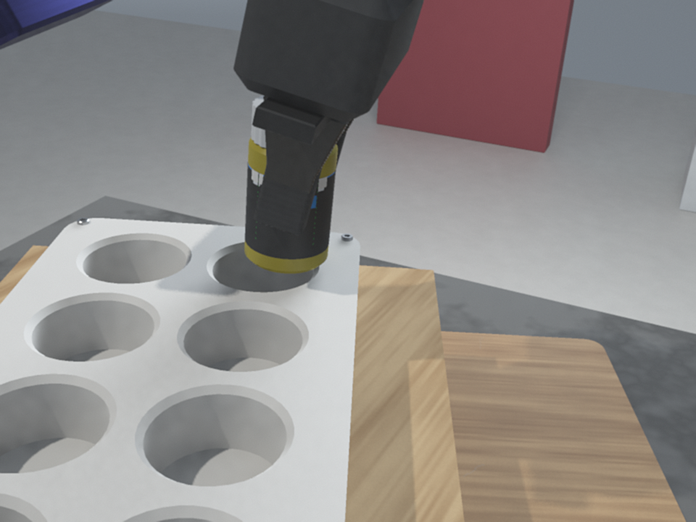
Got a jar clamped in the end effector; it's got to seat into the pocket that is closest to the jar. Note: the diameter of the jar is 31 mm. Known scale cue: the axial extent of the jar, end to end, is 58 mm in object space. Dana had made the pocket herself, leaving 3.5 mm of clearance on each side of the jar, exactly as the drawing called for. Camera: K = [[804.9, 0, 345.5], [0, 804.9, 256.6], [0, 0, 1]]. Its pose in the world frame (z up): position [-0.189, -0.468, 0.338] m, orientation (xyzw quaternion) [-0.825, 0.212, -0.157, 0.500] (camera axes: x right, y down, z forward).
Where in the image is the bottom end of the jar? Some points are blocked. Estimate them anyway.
(286, 256)
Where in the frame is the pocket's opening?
(263, 264)
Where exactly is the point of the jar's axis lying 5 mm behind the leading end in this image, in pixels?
(286, 244)
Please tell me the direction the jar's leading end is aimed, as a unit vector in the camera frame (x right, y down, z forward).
[-0.09, 0.88, 0.46]
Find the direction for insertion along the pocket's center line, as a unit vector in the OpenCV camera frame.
[-0.05, 0.89, 0.45]
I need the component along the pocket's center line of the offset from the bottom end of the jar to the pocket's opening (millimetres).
3.8
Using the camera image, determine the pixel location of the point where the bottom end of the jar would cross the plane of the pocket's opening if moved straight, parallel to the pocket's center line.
(285, 265)
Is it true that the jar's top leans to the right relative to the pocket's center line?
yes
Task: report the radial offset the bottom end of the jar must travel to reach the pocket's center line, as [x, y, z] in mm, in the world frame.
[-7.4, 3.9, 0.0]
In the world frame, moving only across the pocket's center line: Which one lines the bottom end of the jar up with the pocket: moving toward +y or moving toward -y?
+y
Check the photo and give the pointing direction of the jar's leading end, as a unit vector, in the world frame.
[-0.04, 0.03, -1.00]
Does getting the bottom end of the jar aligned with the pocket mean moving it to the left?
yes
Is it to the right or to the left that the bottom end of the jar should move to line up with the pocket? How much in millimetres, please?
8.3 mm left
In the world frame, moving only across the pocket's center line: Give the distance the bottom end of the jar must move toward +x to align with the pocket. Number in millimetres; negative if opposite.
-7.4
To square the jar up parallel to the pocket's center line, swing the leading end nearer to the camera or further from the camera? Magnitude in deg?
0.6° nearer
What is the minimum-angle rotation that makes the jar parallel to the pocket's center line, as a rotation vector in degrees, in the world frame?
[-2, -2, 0]
